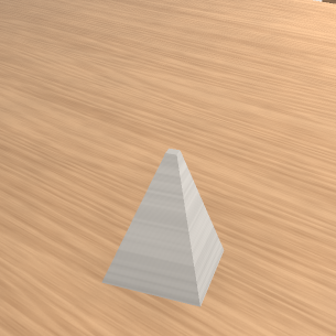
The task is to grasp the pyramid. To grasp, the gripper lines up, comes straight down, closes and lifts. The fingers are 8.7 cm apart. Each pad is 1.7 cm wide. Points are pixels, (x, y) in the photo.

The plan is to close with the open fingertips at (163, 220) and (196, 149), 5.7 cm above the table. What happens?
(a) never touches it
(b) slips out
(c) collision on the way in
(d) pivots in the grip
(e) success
e
